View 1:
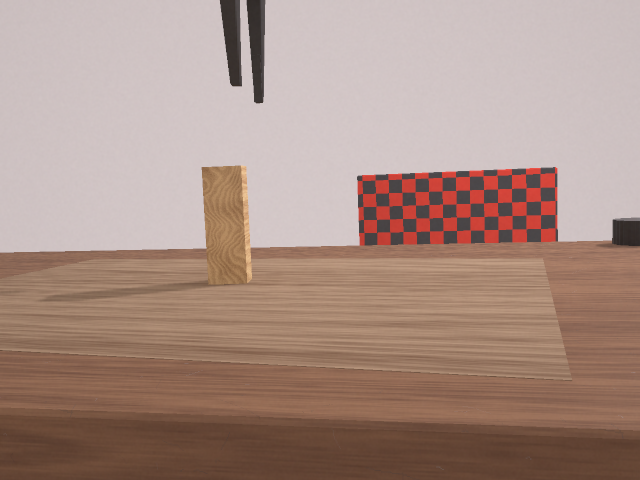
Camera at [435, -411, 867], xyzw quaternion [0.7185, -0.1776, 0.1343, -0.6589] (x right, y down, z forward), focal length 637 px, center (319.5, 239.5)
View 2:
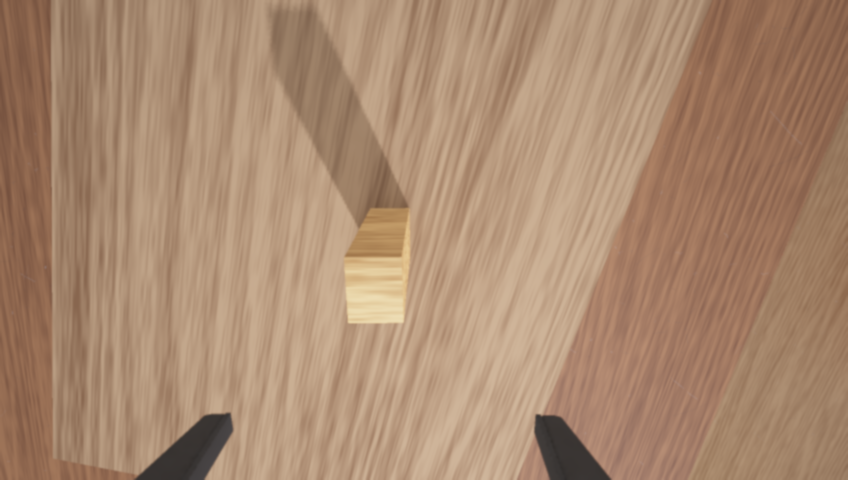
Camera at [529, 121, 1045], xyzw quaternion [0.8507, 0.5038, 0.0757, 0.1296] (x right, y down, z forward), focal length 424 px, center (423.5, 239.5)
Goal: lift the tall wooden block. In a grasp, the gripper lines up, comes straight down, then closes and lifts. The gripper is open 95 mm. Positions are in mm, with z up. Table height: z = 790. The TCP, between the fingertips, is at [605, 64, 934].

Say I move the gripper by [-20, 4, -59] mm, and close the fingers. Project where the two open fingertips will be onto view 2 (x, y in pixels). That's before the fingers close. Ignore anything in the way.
[271, 288] and [489, 289]

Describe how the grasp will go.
It's held firmly, and lifts cleanly.

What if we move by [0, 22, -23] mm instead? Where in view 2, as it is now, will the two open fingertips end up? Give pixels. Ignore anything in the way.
[308, 352] and [573, 354]

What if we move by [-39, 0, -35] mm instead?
[210, 277] and [467, 278]
